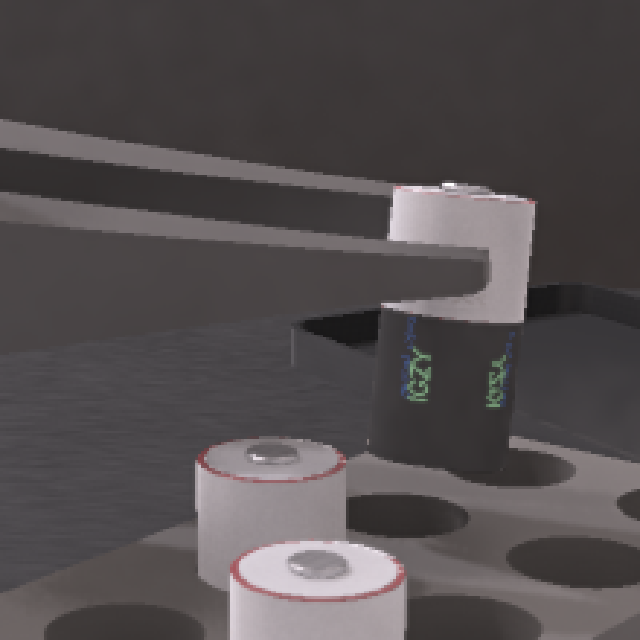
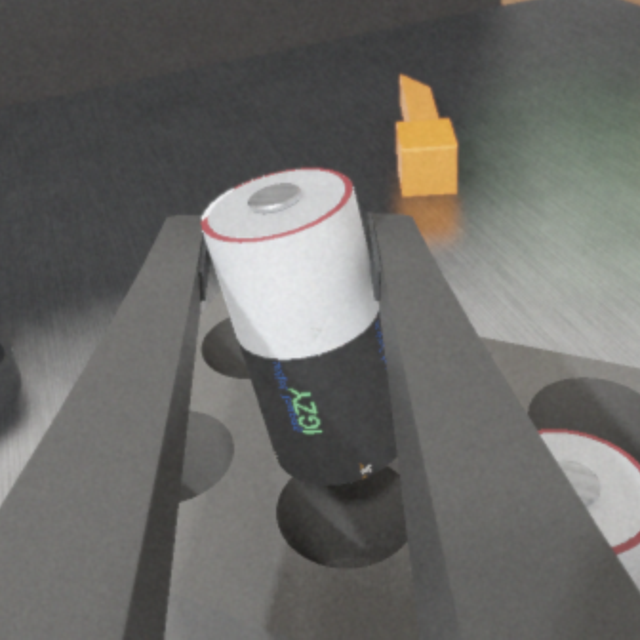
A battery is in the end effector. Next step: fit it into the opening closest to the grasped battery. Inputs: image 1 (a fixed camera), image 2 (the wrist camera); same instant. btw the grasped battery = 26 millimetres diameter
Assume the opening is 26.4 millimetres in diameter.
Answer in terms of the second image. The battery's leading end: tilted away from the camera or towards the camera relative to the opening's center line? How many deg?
Towards, 4.1°
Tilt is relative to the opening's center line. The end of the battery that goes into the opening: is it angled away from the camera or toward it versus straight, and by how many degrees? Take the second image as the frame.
Toward the camera, 4.1°
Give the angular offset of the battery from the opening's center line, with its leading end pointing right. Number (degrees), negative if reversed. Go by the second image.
8.8
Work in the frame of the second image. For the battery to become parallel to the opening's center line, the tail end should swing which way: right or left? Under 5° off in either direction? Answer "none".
Right
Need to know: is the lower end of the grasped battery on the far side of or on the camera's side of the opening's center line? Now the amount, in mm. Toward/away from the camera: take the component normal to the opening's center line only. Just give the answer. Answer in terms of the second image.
Far side, 6.8 mm
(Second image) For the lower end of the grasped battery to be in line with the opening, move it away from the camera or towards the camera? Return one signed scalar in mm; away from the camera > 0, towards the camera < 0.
-6.8
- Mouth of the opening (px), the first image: [398, 514]
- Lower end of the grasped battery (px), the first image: [435, 459]
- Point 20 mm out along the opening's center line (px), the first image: [399, 412]
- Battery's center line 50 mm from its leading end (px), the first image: [464, 192]
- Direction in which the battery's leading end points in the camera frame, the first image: [-0.10, 0.99, 0.06]
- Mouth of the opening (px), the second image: [346, 508]
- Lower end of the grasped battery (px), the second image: [341, 435]
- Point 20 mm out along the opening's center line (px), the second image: [339, 427]
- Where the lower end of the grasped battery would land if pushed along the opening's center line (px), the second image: [345, 480]
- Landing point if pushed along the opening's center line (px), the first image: [434, 518]
